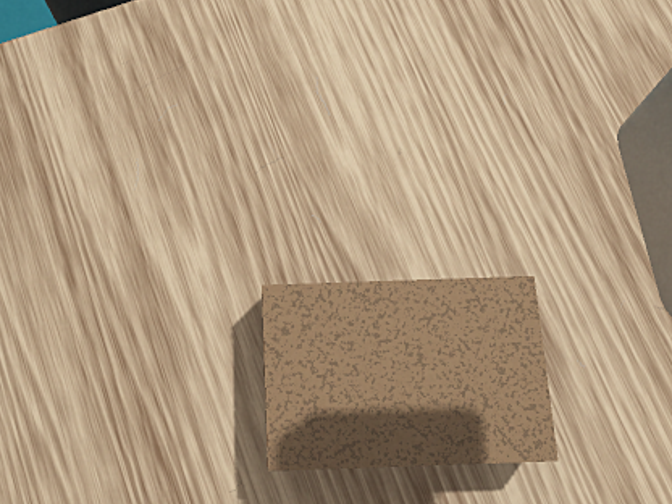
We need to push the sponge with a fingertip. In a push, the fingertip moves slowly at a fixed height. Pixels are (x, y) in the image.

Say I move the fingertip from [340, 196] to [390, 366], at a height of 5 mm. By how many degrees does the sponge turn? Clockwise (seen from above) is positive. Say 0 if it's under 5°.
0
